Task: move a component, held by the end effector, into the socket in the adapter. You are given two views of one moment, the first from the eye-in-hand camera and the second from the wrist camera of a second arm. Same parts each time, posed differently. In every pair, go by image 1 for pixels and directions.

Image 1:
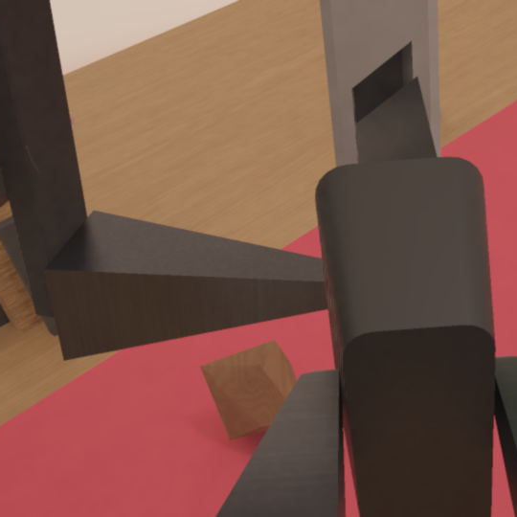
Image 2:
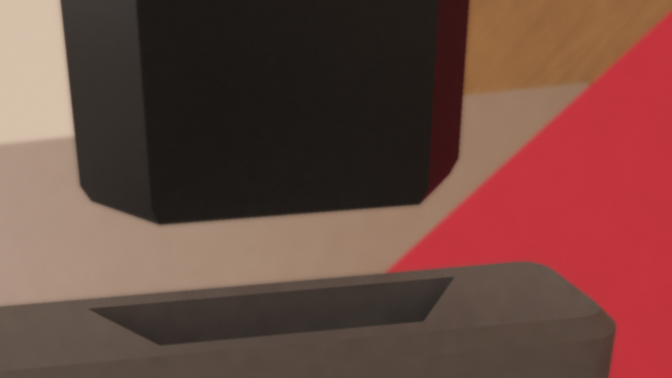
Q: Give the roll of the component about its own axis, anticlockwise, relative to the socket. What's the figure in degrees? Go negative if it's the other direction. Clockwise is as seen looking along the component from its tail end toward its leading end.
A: 0

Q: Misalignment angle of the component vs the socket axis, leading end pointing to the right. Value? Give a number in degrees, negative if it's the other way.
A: 0
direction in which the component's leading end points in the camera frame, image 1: [-0.04, -0.55, 0.84]

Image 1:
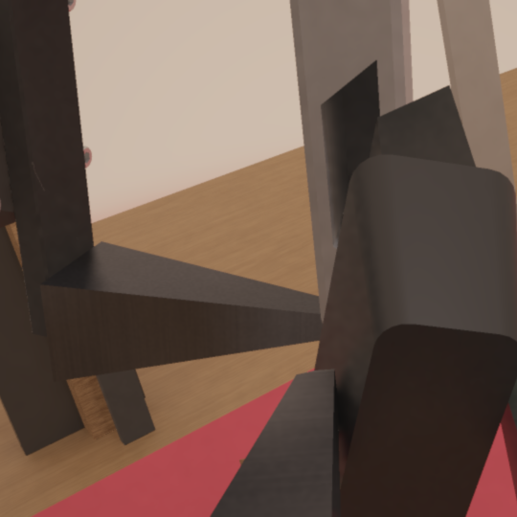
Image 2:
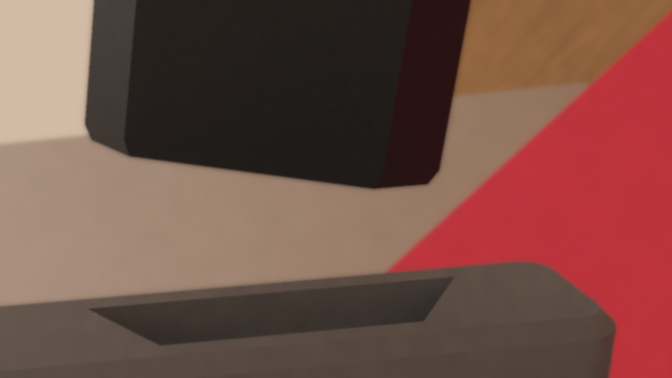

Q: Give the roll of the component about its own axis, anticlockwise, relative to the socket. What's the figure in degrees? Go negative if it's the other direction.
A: -14

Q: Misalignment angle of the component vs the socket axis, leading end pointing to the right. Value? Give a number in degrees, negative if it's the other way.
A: -8
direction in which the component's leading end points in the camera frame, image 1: [-0.04, -0.55, 0.84]

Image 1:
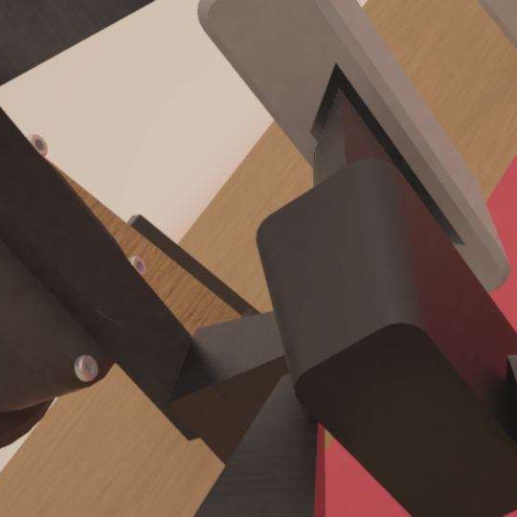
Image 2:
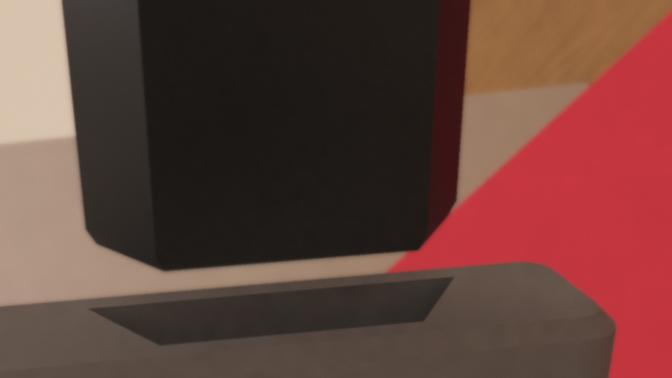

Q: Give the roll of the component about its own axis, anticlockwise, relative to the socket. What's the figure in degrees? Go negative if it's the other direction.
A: 0

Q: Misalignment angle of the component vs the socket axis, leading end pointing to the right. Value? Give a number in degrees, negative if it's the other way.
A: 0
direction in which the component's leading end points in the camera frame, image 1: [-0.07, -0.53, 0.84]

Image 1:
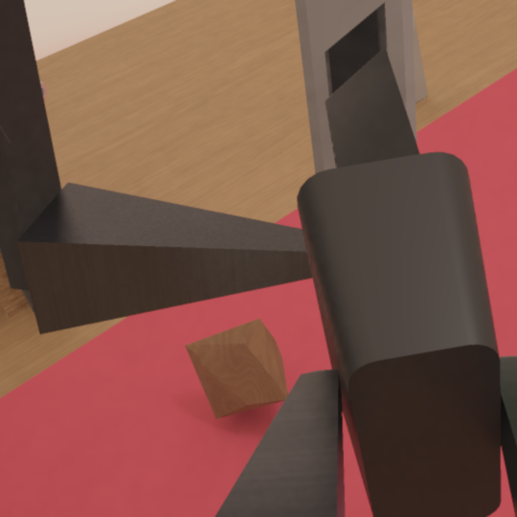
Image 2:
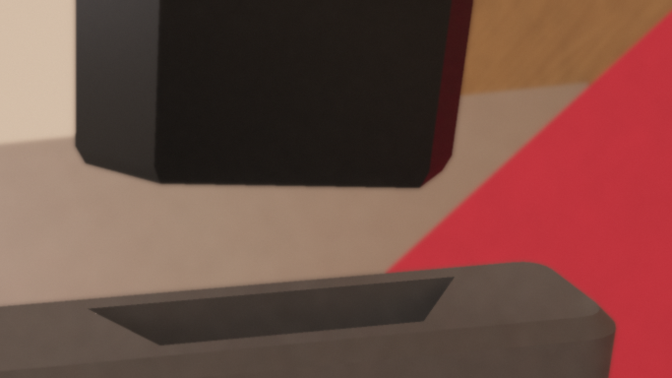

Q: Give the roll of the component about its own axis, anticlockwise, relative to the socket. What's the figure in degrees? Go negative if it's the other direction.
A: 3

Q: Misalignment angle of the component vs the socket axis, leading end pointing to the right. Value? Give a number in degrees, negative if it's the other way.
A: -4
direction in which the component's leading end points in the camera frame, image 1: [-0.13, -0.64, 0.76]

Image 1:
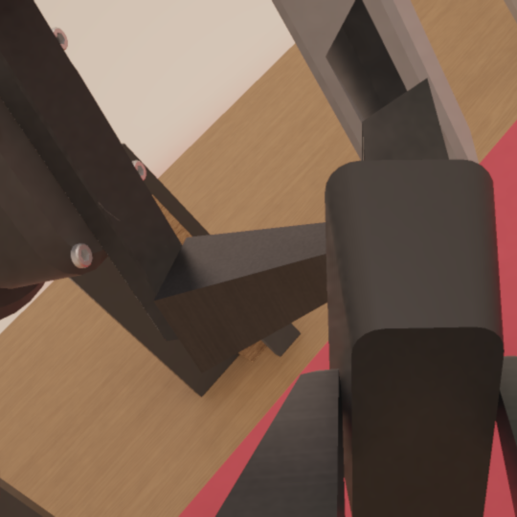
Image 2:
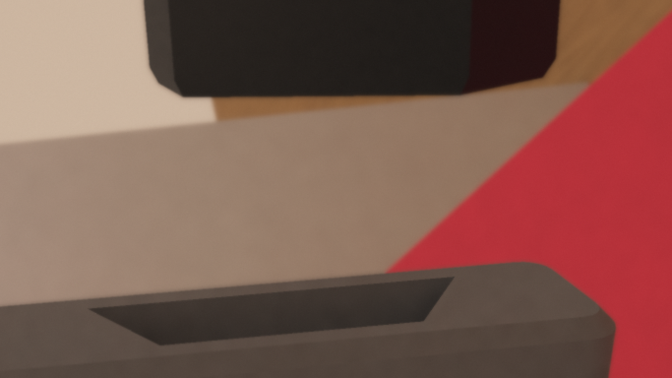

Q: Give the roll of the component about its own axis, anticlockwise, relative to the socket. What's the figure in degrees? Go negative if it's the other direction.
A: -26

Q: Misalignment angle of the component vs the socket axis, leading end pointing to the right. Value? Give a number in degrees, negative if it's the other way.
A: -1
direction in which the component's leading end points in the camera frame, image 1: [-0.04, -0.55, 0.84]
